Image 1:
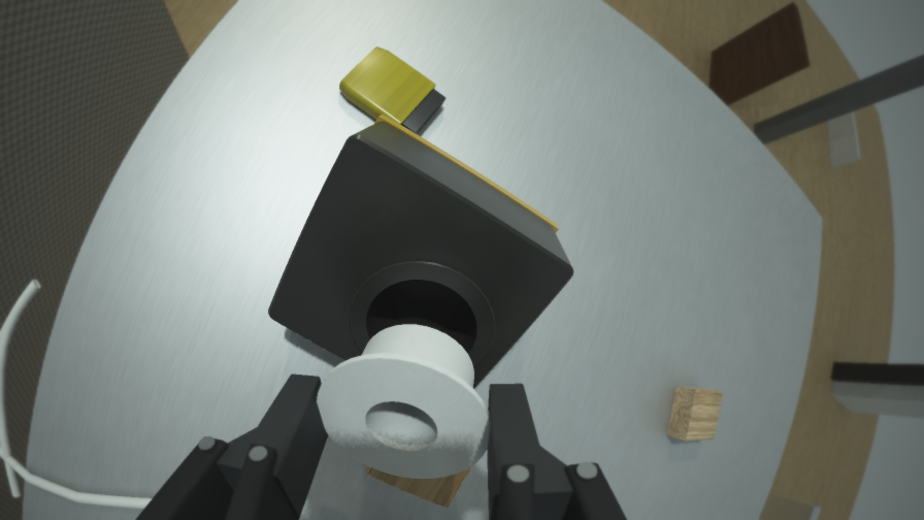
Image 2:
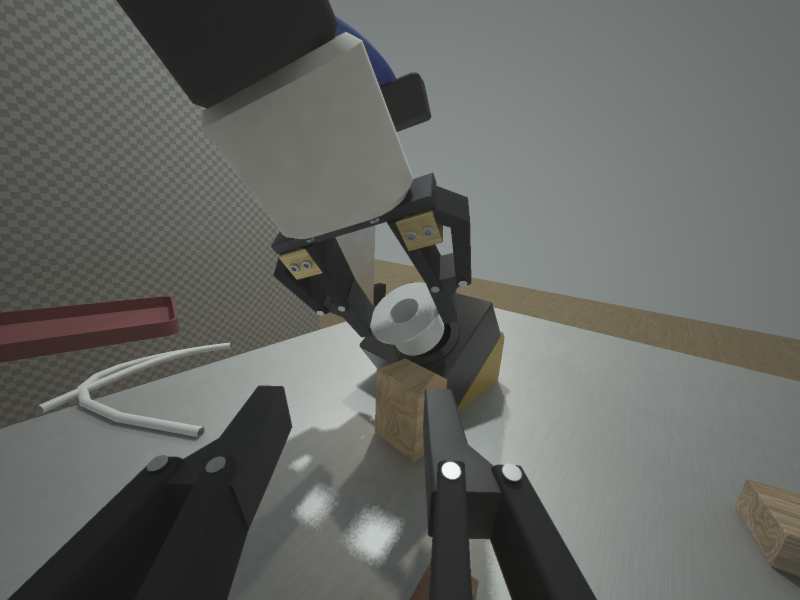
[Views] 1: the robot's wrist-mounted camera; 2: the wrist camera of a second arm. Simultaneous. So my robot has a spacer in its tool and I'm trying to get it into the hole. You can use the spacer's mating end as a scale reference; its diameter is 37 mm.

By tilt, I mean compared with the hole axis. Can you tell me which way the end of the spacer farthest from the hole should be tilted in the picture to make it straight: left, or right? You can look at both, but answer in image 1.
Right
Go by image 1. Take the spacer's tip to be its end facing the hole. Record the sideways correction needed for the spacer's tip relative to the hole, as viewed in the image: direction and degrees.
Left, 4°
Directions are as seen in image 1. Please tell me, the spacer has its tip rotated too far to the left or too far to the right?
Too far to the right.
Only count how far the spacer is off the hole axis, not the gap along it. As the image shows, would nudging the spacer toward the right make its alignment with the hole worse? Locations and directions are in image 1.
Yes
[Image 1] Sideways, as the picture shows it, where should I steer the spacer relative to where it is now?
Further left
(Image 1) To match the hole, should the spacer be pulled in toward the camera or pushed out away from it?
Pulled in
